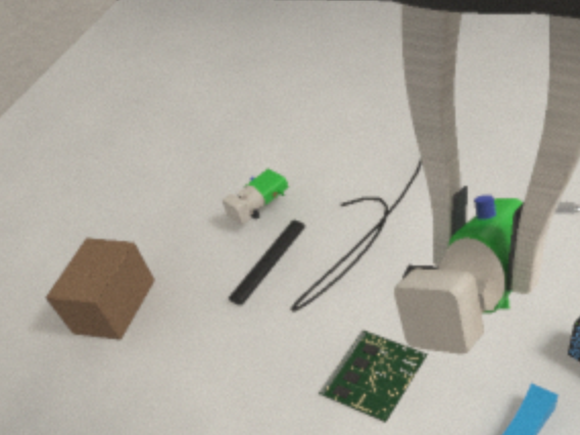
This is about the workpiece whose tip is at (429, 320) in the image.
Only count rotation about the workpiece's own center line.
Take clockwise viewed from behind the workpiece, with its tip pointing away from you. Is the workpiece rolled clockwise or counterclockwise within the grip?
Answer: Clockwise

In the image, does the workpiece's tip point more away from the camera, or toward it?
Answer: Toward

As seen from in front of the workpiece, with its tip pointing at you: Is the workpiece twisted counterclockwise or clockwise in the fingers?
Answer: Counterclockwise
